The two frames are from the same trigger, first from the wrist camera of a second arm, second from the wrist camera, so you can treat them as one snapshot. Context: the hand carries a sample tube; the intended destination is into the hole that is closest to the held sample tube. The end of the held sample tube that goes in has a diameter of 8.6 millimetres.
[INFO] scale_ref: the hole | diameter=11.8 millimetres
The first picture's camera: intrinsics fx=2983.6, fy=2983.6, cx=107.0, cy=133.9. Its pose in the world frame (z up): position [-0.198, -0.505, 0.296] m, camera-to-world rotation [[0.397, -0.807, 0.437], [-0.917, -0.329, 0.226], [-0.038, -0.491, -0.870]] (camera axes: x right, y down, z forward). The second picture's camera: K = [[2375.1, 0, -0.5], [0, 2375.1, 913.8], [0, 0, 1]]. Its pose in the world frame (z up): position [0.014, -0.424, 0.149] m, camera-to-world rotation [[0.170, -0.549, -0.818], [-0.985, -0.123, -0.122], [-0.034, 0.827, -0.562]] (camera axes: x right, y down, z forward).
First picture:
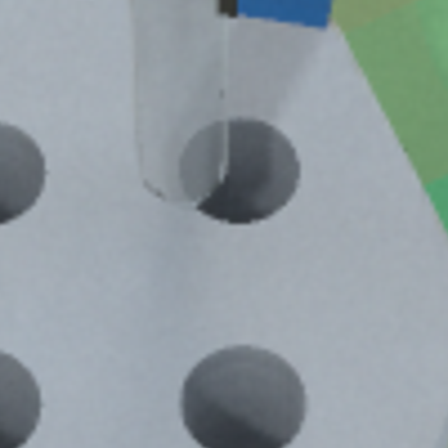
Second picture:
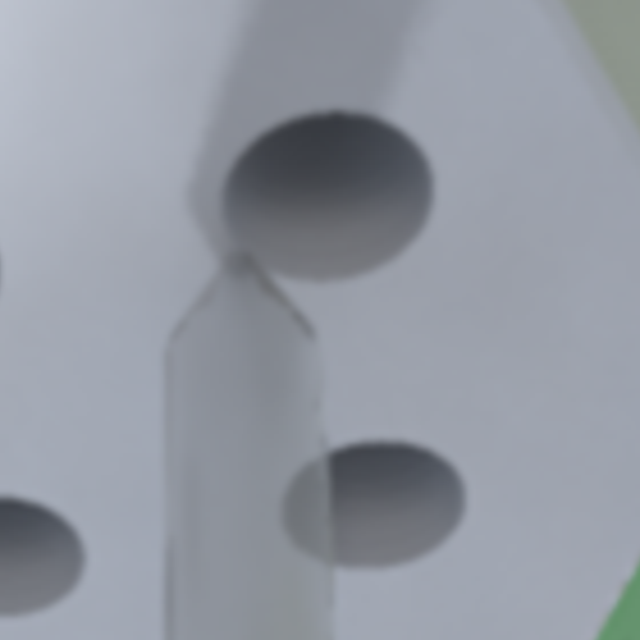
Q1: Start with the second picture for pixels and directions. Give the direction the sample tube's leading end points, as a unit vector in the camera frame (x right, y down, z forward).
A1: [0.04, -0.81, 0.58]
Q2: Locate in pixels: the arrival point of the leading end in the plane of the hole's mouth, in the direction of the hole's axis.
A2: (239, 264)
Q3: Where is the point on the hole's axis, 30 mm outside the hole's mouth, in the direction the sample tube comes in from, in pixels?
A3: (354, 607)
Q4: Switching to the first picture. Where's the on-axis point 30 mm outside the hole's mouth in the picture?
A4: (239, 6)
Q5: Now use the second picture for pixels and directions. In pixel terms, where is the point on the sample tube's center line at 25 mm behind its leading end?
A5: (249, 588)
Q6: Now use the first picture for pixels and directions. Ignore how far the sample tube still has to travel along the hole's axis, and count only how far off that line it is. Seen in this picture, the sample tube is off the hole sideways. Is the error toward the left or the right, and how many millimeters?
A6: Toward the left, 5.5 mm
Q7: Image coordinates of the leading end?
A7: (183, 202)
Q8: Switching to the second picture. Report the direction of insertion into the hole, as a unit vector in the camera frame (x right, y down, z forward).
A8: [0.03, -0.83, 0.56]
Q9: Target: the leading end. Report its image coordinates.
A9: (239, 266)
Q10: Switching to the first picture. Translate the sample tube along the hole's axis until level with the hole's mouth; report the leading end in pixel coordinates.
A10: (183, 203)
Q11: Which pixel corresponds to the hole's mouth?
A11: (239, 170)
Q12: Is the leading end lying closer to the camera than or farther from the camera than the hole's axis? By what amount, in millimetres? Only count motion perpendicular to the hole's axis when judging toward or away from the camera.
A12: closer, 3.5 mm
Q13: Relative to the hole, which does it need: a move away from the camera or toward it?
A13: away
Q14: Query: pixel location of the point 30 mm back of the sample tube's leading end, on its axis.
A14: (177, 35)
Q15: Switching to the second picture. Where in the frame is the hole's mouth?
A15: (327, 199)
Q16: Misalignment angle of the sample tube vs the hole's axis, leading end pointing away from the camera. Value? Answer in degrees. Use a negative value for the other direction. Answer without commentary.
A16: +1
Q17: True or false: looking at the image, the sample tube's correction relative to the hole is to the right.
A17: True
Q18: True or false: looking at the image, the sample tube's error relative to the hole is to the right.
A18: False
